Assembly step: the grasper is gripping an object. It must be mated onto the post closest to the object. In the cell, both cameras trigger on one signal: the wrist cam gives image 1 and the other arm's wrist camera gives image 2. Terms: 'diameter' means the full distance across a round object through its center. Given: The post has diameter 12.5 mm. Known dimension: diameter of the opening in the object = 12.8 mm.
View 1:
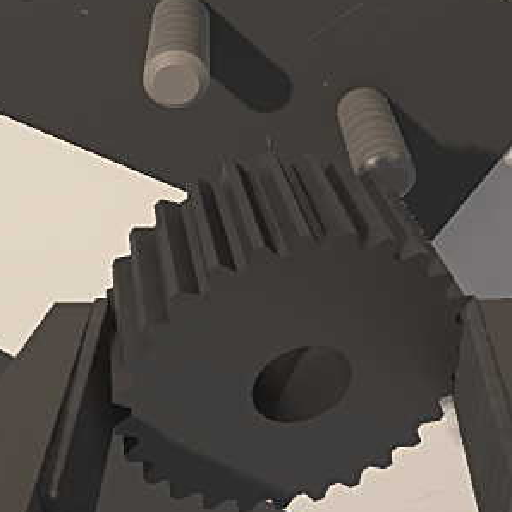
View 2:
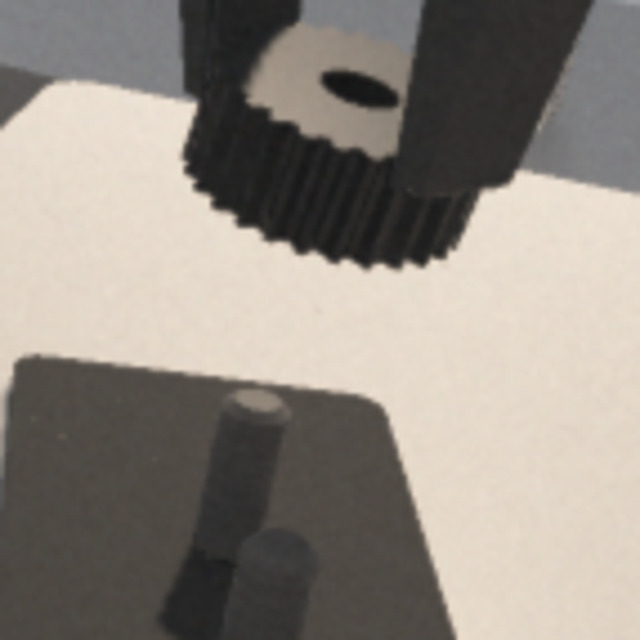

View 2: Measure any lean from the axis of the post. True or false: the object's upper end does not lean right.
false

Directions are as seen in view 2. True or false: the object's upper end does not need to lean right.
true

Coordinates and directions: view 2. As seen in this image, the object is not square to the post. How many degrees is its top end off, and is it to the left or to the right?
7 degrees, to the right

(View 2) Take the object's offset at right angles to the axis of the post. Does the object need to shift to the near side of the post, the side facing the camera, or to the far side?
far

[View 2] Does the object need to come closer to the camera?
No.

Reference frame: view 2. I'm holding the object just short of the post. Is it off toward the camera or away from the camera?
It's off toward the camera.

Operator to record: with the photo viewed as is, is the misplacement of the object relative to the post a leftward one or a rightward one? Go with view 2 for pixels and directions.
Rightward

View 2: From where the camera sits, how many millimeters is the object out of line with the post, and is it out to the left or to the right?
2.5 mm, to the right

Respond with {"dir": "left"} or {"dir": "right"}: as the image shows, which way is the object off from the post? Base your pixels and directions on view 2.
{"dir": "right"}

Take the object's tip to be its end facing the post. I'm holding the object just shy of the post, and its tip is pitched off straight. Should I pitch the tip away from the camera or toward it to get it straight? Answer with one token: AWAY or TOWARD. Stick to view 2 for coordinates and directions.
TOWARD

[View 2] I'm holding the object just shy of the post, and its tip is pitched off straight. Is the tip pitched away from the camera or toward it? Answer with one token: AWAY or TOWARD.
AWAY
